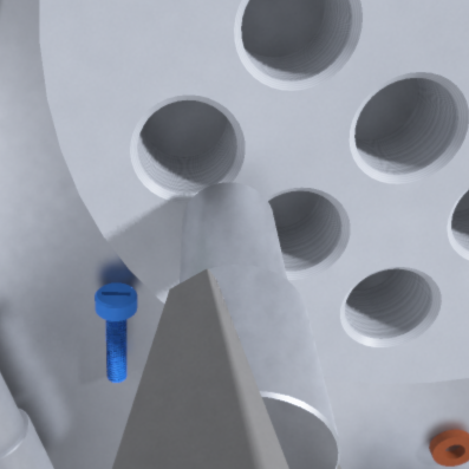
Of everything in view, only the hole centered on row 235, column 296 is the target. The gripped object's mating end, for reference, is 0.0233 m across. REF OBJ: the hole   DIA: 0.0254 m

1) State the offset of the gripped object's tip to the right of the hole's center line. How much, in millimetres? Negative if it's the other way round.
-16.1

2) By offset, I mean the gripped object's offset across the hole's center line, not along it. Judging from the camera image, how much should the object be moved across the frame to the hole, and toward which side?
16.1 mm toward the right

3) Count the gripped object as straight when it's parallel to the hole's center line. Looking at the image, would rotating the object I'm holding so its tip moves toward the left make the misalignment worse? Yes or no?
No

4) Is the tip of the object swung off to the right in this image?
Yes.

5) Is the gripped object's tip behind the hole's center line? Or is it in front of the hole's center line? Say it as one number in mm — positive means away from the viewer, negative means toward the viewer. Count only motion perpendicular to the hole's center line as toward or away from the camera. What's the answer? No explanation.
-13.4

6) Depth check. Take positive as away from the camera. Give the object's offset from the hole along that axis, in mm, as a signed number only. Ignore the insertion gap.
-13.4
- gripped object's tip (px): [227, 222]
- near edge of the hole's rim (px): [285, 196]
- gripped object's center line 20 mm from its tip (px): [231, 267]
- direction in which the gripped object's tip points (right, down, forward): [0.05, -0.50, 0.86]
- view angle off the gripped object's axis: 31°
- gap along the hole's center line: 6.1 mm
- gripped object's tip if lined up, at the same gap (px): [301, 247]
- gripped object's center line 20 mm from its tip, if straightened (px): [236, 265]
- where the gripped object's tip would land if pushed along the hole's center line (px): [225, 211]
